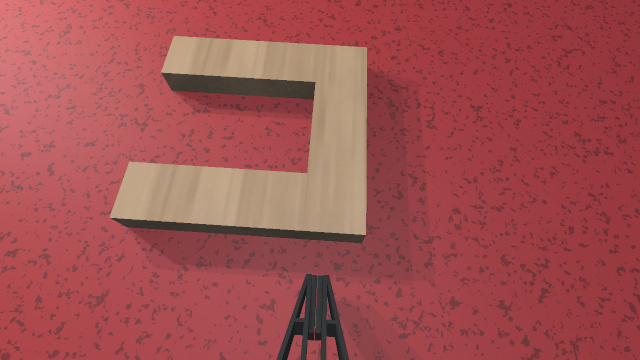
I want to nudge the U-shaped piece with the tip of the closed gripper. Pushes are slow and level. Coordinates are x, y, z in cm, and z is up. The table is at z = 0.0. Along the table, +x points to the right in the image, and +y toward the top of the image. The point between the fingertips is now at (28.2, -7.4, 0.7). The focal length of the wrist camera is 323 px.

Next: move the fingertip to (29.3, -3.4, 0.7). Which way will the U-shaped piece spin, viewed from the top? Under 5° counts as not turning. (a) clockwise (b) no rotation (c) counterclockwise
c

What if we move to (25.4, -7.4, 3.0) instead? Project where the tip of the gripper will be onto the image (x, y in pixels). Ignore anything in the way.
(233, 268)

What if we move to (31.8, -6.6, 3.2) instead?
(423, 245)
